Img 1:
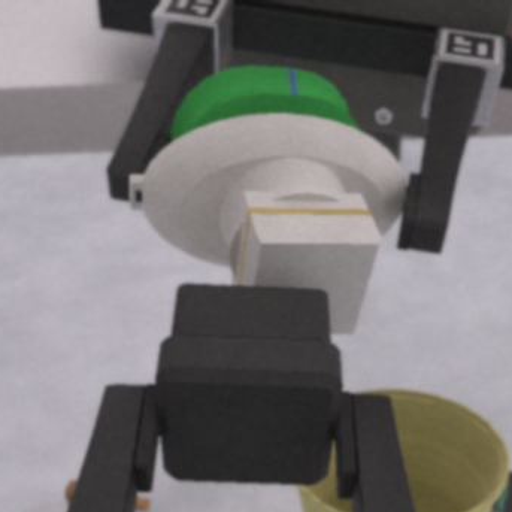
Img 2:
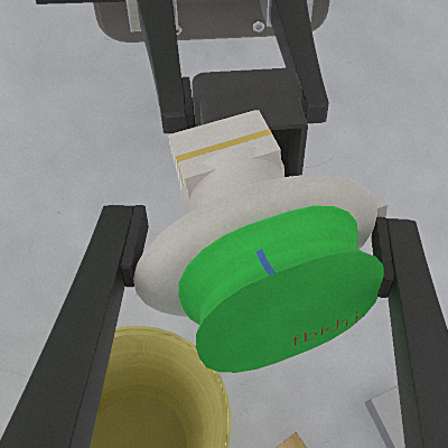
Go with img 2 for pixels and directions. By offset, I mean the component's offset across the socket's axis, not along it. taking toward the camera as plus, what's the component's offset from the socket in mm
+10.5 mm
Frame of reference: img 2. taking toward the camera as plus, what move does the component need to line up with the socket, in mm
-10.5 mm
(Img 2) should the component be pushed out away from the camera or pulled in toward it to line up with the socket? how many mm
pushed out away from the camera, 10.5 mm
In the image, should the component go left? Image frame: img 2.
No
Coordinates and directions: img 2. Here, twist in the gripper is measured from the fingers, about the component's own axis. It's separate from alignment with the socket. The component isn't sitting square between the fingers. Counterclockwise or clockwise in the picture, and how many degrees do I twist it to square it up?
Clockwise, 5°
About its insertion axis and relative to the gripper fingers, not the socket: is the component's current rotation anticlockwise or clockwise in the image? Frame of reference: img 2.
anticlockwise
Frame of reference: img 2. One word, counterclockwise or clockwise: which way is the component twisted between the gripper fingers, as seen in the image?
counterclockwise
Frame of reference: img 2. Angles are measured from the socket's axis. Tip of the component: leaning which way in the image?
Left
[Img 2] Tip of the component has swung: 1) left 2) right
1
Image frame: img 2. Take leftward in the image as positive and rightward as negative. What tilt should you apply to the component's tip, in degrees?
-11°
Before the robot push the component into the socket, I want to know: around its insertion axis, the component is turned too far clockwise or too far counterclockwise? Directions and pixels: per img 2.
Too far counterclockwise
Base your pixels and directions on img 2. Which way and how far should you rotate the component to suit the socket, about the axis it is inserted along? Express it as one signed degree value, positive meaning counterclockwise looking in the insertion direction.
-6°
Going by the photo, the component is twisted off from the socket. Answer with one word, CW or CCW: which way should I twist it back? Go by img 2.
CW
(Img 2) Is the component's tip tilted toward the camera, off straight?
Yes.
